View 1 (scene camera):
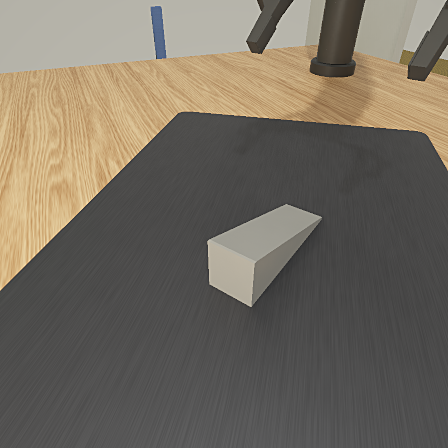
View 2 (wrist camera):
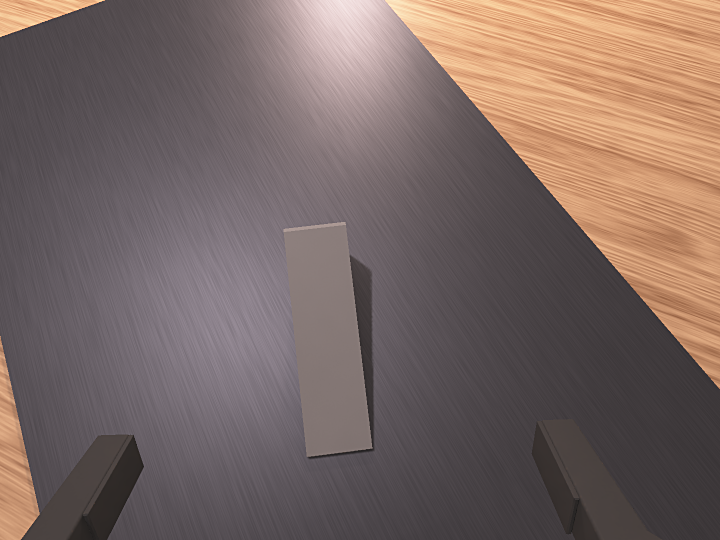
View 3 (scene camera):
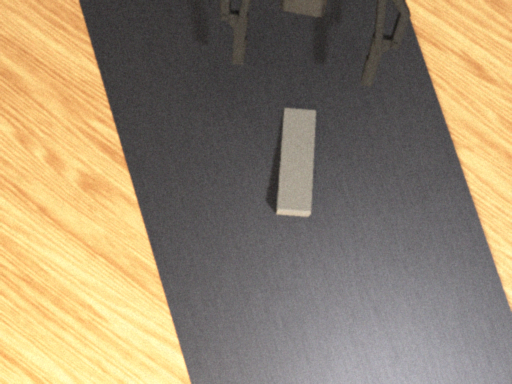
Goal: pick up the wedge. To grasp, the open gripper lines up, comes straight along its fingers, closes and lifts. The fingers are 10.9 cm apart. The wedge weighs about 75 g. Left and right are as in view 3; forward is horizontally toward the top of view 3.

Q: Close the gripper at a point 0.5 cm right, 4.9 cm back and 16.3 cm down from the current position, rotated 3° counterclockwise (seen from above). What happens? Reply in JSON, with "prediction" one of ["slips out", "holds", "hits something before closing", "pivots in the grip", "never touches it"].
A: {"prediction": "hits something before closing"}
